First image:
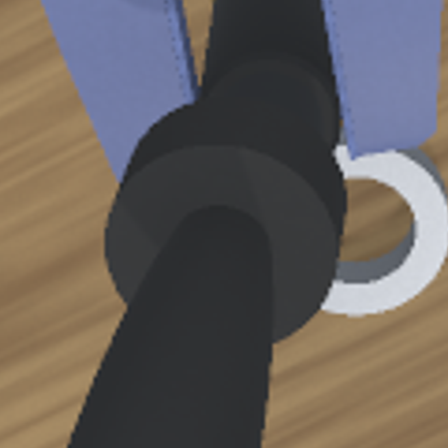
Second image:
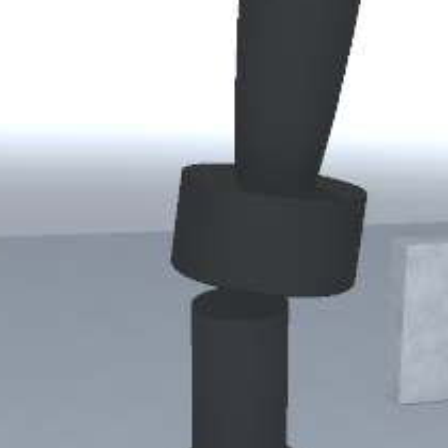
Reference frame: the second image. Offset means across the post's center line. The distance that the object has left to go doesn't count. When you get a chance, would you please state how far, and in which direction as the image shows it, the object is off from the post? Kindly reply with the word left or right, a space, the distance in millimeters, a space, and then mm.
right 2 mm

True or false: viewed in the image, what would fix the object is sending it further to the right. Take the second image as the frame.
False

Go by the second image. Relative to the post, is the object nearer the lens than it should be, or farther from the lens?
Nearer

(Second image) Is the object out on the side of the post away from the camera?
No

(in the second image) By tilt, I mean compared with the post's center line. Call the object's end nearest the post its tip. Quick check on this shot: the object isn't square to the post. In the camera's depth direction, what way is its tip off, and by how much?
Toward the camera, 6°

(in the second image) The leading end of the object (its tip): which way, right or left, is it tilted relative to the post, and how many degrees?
Left, 7°
